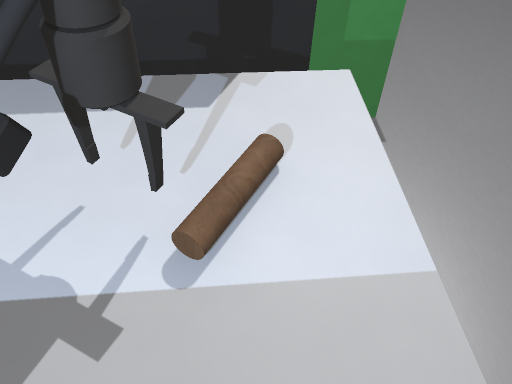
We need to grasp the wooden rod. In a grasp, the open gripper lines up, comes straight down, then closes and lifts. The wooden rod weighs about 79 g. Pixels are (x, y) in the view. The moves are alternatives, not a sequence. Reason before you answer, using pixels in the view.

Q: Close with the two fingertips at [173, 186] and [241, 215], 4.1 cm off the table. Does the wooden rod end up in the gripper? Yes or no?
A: Way in: clear.
Between the pads: nothing. They close 0.8 cm short of it.
Answer: No

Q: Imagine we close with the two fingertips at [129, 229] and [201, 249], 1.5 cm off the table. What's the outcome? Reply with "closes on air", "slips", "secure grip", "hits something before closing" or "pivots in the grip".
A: Way in: a finger hits the wooden rod at [203, 235].
Answer: hits something before closing

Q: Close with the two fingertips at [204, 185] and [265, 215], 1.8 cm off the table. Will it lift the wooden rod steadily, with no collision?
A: Way in: clear.
The fingers overlap it by 1.5 cm from their tips.
Width at the pads: 3.4 cm
Once gripped, the pads press on it about 5° from head-on.
Weight: about 79 g
Center of mass: [232, 191], 1.0 cm horizontally from the middle of where it's gripped
The pads can hold that.
Answer: Yes.

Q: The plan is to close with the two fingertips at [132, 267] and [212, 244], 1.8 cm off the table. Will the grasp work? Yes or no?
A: Way in: a finger hits the wooden rod at [210, 234].
Answer: No

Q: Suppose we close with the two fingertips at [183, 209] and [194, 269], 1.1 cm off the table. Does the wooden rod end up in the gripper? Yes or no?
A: Way in: clear.
The fingers overlap it by 2.3 cm from their tips.
They meet a corner or a slope.
That's too steep for friction to hold.
Answer: No

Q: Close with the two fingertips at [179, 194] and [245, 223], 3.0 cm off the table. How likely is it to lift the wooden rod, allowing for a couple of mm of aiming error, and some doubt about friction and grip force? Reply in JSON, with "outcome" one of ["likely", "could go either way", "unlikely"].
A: Way in: clear.
The fingers overlap it by 0.3 cm from their tips.
They meet a corner or a slope.
That's too steep for friction to hold.
Answer: {"outcome": "unlikely"}
